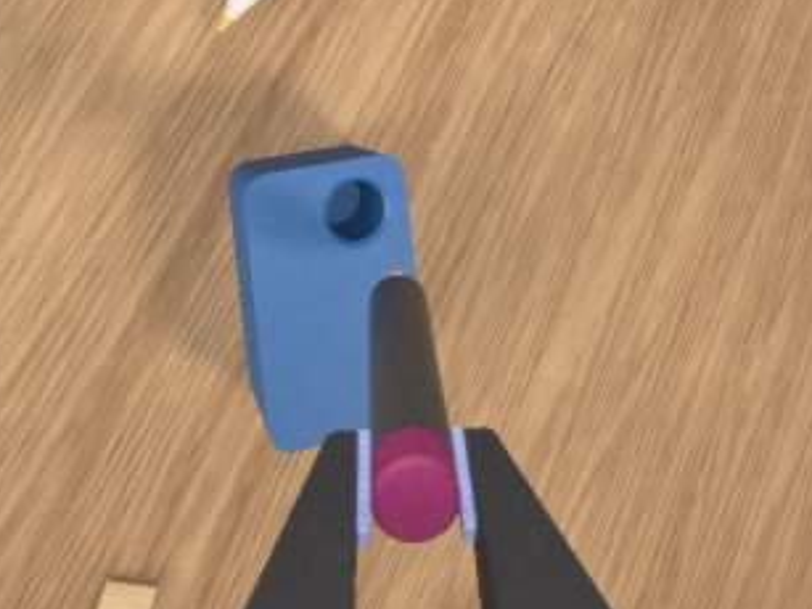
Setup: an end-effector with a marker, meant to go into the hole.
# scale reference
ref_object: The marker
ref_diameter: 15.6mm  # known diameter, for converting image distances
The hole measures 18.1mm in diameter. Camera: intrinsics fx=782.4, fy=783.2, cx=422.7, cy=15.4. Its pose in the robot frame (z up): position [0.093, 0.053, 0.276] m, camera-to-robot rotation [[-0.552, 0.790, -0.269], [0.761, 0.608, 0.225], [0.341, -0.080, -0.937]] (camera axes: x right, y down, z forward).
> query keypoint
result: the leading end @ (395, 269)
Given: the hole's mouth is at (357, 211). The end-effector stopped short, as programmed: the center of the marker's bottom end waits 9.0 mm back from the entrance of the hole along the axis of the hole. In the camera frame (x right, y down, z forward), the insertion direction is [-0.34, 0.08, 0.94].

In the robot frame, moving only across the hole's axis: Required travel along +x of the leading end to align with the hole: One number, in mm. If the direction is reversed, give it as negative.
-7.8
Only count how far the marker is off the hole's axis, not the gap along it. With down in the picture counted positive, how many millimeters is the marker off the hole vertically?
16.2 mm
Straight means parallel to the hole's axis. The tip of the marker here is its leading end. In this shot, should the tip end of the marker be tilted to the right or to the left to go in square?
It should be tilted to the left.
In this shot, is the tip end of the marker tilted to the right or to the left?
It's tilted to the right.
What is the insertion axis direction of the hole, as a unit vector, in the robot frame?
[0.00, 0.00, -1.00]
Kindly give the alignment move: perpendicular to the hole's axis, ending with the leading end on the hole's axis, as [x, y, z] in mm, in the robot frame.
[-7.8, -16.8, 0.0]
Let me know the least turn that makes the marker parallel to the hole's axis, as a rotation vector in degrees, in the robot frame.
[-7, -17, 0]
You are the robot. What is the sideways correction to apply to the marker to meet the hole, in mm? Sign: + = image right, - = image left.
-9.0 mm
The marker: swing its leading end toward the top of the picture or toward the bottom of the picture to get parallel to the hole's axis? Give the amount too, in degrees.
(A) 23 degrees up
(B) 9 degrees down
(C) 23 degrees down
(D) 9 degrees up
B
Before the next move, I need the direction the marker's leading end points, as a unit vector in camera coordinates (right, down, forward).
[-0.07, -0.07, 0.99]
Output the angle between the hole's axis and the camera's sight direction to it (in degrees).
18 degrees
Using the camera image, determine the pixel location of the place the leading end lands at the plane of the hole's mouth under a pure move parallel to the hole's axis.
(386, 263)
